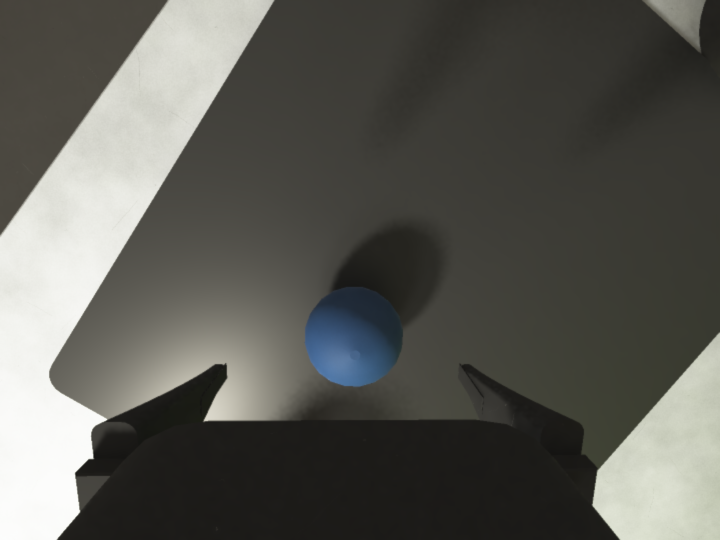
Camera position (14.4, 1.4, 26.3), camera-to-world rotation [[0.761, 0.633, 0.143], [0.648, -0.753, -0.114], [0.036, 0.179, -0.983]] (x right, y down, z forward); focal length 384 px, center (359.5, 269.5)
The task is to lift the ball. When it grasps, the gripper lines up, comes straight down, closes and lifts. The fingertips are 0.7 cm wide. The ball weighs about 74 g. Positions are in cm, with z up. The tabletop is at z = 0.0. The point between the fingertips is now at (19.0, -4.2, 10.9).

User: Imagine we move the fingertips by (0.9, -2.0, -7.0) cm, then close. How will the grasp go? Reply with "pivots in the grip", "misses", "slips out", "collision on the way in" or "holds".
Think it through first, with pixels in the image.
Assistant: Open fingertips: (254, 353) and (414, 354)
Their height above the table: 3.9 cm
Way in: clear.
The fingers overlap it by 2.2 cm from their tips.
Width at the pads: 5.6 cm
Once gripped, the pads press on it about 20° from head-on.
Weight: about 74 g
Center of mass: (353, 335), 0.9 cm horizontally from the middle of where it's gripped
The pads can hold that.
Answer: holds
